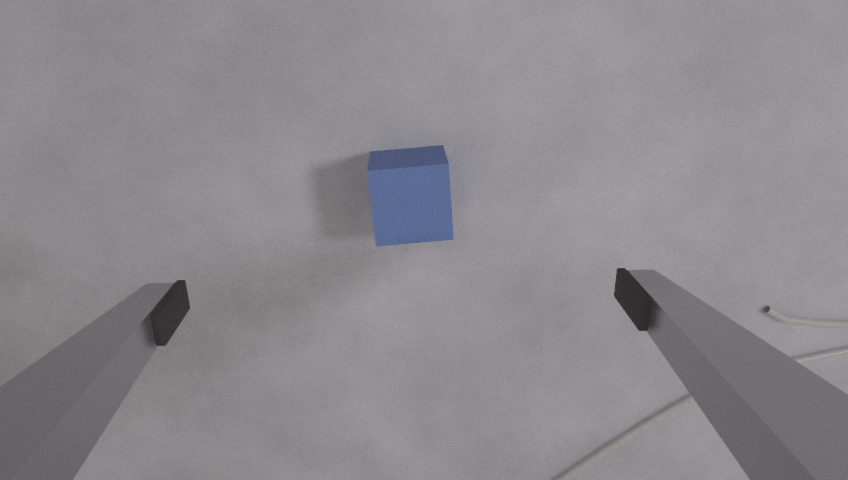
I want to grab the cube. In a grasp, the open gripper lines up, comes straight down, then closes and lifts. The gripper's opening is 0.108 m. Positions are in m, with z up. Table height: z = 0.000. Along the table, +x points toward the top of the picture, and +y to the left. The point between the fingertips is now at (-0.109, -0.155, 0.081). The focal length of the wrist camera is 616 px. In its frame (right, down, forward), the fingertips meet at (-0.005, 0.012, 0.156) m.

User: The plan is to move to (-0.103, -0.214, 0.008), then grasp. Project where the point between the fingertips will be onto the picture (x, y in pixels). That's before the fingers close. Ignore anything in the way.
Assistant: (561, 182)

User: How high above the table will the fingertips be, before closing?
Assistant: 0.008 m

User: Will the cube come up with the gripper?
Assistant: No
